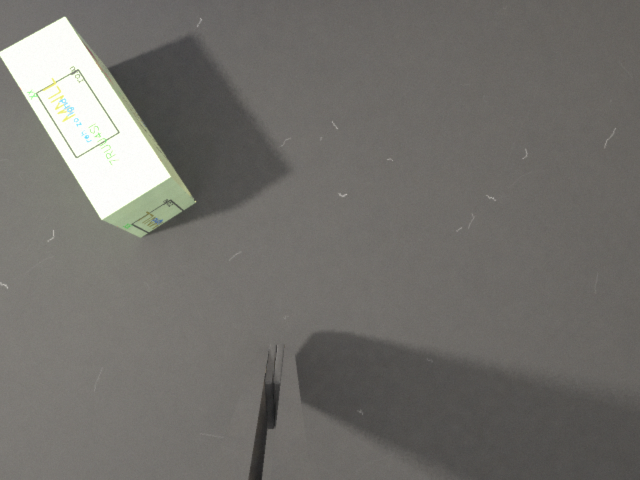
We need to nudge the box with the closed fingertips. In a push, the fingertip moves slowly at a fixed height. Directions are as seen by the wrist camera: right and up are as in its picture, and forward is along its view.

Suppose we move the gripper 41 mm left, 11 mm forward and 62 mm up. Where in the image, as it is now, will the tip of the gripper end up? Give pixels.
[158, 168]

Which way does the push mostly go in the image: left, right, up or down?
up

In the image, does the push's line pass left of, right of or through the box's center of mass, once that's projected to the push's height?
Right of it

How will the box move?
It slides, and turns counterclockwise by about 10° (seen from above).

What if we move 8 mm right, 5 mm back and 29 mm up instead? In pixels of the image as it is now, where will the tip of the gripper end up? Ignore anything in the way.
[304, 271]

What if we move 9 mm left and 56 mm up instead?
[248, 182]
